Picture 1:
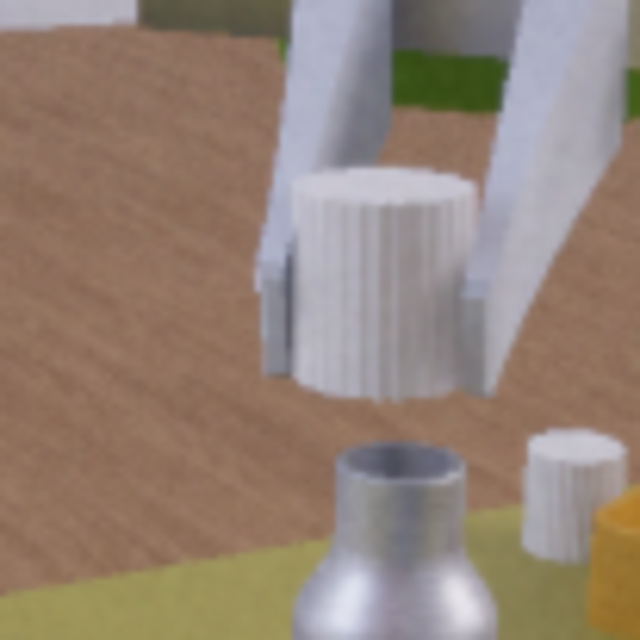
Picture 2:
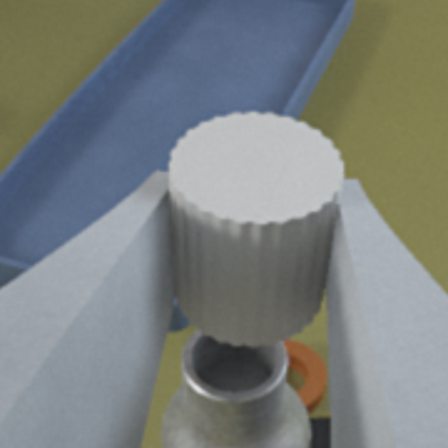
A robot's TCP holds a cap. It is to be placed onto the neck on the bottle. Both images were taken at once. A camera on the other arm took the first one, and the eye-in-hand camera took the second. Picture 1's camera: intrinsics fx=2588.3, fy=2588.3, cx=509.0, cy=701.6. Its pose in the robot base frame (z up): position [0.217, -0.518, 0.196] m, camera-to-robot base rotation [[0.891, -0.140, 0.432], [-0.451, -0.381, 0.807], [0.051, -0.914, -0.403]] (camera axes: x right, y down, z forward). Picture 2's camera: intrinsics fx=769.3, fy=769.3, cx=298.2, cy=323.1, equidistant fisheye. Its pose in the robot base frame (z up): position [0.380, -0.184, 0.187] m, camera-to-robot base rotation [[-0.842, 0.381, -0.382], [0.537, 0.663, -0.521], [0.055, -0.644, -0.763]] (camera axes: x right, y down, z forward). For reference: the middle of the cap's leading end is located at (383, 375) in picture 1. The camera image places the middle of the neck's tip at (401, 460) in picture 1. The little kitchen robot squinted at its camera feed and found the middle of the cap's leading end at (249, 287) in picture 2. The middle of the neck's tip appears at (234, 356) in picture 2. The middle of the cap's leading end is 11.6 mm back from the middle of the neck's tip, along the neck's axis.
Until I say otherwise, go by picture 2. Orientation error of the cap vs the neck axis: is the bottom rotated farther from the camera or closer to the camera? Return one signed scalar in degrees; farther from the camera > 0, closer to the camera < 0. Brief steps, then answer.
Bottom at (249, 287)
20 mm back along its center line: (255, 180)
If it were straight, that would be at (251, 177)
The difference has a component of 2.7 px closer to the camera
At about 5.11 px/mm, that's 2.7 / 5.11 = 0.5 mm
Its top leans asin(0.5 / 20) = 1° that way, so its bottom points farther from the camera
Answer: 1
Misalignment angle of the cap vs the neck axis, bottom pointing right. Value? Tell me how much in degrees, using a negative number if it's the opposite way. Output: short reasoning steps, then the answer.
Bottom at (249, 287)
20 mm back along its center line: (255, 180)
If it were straight, that would be at (251, 177)
The difference has a component of 4.5 px right
At about 8.14 px/mm, that's 4.5 / 8.14 = 0.6 mm
Its top leans asin(0.6 / 20) = 2° that way, so its bottom points left
Answer: -2
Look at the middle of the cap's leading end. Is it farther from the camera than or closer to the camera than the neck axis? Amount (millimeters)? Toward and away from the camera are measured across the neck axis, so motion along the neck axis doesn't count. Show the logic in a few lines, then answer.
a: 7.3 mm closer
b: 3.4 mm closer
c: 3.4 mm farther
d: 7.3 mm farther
Picture 2: bottom at (249, 287), neck at (234, 356)
Picture 1: bottom at (383, 375), neck at (401, 460)
Let g be the gap along the axis, d the offset away from picture 2's camera, and s the offset to the right in picture 2
s ≈ 2.3 mm
In picture 2 it looks 9.8 mm out along the axis: 0.61 g + 0.79 d - 0.01 s = 9.8
In picture 1 it looks 10.0 mm out along the axis: 0.95 g - 0.32 d + 0.02 s = 10.0
Solving: g = 11.6 mm, d = 3.4 mm
Answer: c
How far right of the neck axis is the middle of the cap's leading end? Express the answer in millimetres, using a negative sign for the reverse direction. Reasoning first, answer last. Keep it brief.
Bottom at (249, 287), neck at (234, 356)
Gap along the axis ≈ 11.6 mm
Pushed straight on, it lands at (249, 339)
Its miss has a component of 15.1 px right
Scale that way ≈ 6.59 px/mm
Offset = 15.1 / 6.59 = 2.3 mm
Answer: 2.3
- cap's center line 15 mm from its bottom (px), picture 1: (384, 251)
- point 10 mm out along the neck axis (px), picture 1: (404, 382)
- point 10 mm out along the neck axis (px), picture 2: (233, 313)
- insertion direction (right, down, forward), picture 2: [-0.05, 0.64, 0.76]
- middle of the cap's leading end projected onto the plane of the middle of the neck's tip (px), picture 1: (380, 468)
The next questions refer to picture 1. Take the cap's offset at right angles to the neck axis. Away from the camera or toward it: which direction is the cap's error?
Toward the camera.
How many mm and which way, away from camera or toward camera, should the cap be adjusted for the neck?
3.2 mm away from the camera.
